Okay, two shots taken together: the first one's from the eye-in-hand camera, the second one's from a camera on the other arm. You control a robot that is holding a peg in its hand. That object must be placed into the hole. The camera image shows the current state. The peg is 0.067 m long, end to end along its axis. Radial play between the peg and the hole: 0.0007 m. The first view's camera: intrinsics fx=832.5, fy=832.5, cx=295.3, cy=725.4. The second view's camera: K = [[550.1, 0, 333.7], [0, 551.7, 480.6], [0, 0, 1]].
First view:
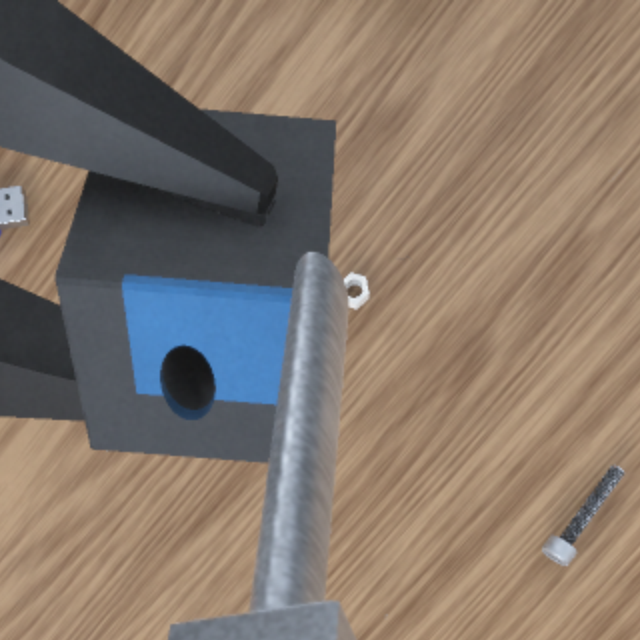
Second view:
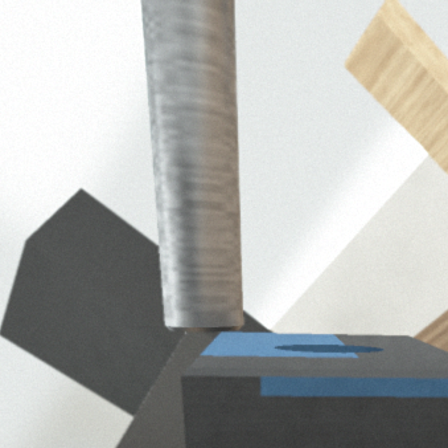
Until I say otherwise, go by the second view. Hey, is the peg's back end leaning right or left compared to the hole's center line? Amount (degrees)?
Right, 0.1°
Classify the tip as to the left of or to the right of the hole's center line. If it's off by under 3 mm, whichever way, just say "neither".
Left
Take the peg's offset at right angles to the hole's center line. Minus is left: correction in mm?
13.1 mm
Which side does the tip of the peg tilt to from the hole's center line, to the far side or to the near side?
Far side
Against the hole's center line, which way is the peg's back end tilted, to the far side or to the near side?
Near side
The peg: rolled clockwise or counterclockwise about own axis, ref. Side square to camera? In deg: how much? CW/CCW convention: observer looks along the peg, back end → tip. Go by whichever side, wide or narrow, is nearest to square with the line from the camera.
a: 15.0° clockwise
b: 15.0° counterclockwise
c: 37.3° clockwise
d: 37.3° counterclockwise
b
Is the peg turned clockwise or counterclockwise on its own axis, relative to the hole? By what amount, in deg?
Counterclockwise, 21.5°
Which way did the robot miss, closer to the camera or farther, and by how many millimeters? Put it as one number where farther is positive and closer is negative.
+15.3 mm
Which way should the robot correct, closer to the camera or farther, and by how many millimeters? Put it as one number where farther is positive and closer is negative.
-15.3 mm
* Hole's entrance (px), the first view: (187, 384)
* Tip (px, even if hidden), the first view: (322, 290)
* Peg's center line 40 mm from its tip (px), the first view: (290, 589)
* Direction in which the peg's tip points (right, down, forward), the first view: [0.08, -0.87, 0.49]
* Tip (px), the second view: (205, 329)
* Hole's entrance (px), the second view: (329, 348)
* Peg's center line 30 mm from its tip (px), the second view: (189, 16)
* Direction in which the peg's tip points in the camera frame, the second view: [-0.03, 0.93, 0.37]
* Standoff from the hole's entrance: 0.2 mm
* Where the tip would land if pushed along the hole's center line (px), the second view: (205, 331)
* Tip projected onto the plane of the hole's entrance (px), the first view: (322, 289)
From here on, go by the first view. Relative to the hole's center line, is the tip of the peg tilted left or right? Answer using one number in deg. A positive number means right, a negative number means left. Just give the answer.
1.6
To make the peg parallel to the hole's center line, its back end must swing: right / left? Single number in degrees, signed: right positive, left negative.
1.6
